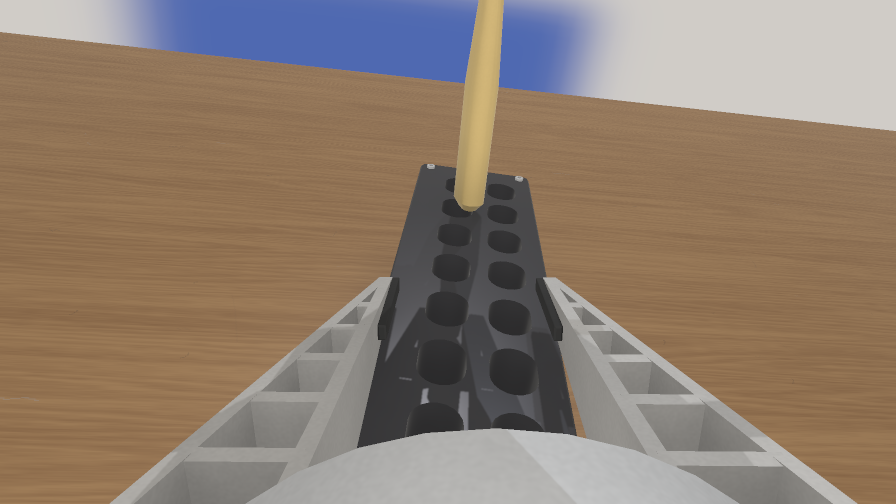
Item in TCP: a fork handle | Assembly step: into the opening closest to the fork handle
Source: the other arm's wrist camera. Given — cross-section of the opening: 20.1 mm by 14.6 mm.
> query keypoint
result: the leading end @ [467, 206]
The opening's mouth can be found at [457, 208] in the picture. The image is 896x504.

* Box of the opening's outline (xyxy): [441, 199, 472, 217]
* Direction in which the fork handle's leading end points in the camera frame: [-0.09, 0.87, 0.49]
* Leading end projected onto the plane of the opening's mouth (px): [467, 210]
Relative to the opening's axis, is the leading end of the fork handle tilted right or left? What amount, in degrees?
Right, 2.2 degrees
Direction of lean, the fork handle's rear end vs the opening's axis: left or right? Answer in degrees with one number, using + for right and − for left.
-2.2
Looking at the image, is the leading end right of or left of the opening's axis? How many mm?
Right, 4.7 mm
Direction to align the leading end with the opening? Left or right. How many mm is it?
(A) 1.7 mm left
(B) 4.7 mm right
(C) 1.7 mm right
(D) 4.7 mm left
D
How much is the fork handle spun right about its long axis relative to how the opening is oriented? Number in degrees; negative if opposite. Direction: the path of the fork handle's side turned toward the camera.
26.3
